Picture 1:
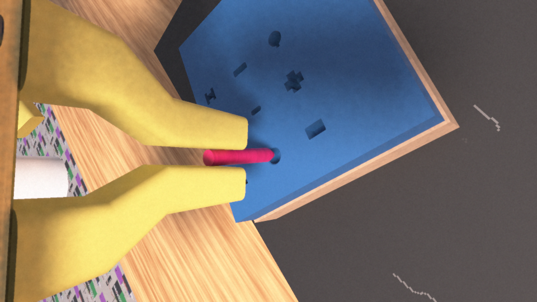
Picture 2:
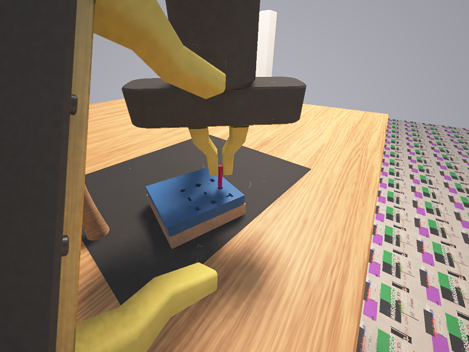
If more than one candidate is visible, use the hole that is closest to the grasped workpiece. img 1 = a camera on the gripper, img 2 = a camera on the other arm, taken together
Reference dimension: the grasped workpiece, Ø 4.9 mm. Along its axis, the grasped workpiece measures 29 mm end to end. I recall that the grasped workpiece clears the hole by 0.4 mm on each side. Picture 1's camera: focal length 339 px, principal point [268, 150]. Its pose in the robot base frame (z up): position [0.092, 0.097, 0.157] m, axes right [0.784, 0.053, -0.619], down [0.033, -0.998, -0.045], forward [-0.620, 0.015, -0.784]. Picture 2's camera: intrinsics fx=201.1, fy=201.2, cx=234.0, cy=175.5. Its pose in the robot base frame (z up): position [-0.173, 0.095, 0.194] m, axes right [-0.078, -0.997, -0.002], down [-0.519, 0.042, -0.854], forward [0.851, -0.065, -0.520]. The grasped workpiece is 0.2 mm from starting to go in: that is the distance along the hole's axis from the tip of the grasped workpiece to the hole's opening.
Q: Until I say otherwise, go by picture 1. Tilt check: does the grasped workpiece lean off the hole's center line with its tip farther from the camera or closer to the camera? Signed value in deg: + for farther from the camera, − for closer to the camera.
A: -1.2
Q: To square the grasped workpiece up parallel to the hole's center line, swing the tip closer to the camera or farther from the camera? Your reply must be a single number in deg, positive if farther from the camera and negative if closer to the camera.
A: 1.2
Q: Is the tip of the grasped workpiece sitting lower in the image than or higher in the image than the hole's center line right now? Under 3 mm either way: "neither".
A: neither
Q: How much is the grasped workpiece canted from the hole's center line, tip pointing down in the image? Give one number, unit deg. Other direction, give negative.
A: -4.2
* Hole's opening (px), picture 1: [273, 155]
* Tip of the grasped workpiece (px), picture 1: [271, 154]
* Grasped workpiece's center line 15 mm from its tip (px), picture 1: [242, 156]
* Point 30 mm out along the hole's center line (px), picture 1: [209, 152]
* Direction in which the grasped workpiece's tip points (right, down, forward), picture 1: [0.64, -0.03, 0.77]
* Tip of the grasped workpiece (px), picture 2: [219, 187]
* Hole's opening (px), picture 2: [220, 187]
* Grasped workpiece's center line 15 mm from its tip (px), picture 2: [220, 176]
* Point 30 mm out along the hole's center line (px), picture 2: [219, 164]
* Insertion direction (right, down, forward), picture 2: [0.00, 0.85, 0.52]
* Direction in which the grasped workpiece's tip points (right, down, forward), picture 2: [-0.07, 0.84, 0.53]
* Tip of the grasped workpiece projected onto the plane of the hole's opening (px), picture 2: [219, 188]
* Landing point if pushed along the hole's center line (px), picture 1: [272, 154]
